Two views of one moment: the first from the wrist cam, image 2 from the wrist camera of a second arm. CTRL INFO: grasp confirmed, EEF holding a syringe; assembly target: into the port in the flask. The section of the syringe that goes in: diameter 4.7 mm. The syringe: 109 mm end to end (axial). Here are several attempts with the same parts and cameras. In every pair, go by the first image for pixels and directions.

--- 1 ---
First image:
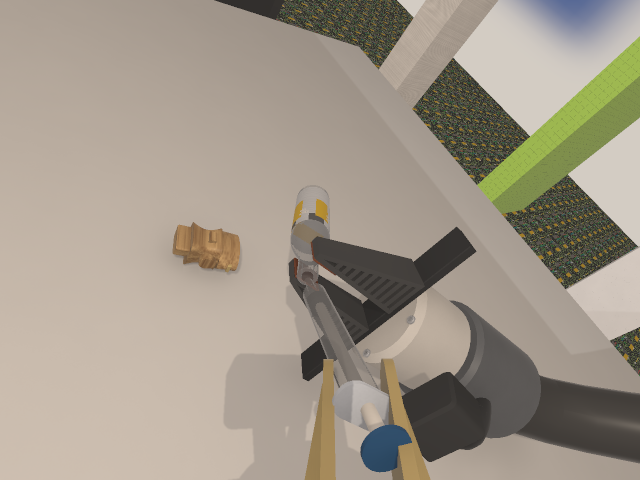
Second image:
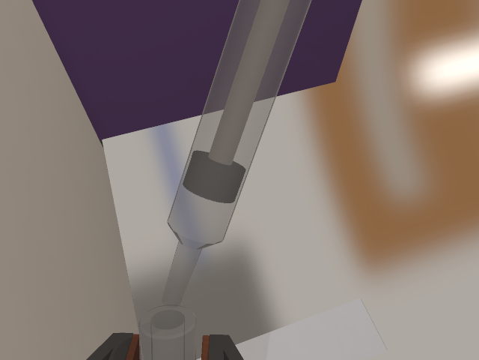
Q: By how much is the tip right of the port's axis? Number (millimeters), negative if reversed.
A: +0.5

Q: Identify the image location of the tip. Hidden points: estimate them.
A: (308, 280)

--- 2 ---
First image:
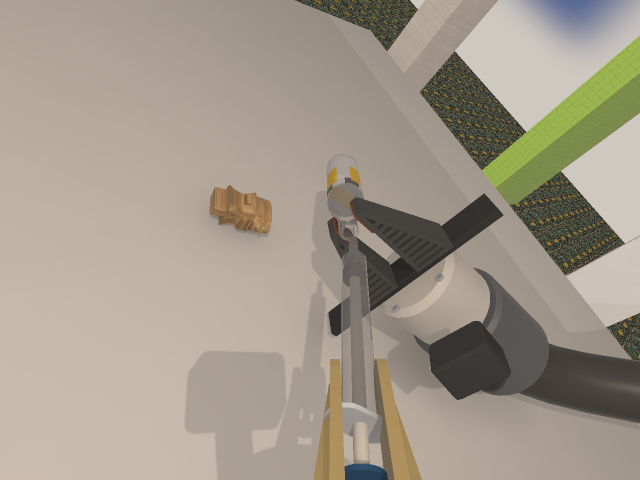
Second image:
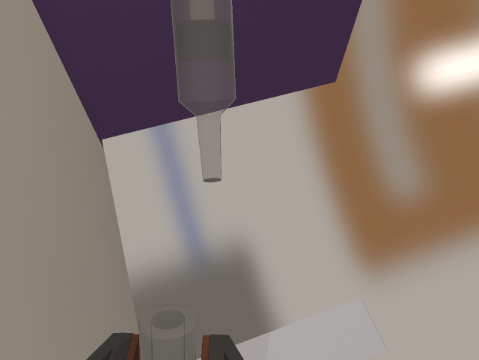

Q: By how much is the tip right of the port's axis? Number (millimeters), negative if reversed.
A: +1.9

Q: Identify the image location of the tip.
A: (353, 240)

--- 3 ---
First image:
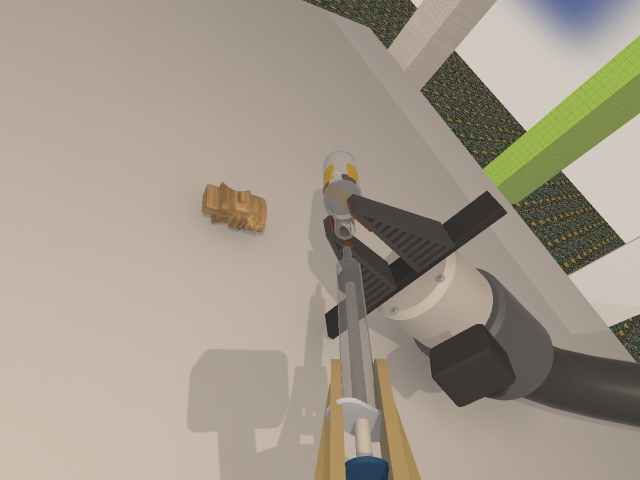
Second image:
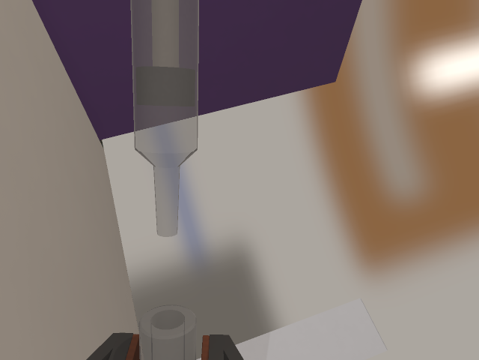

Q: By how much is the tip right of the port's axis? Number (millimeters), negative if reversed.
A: 0.0

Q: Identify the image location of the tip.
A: (346, 249)
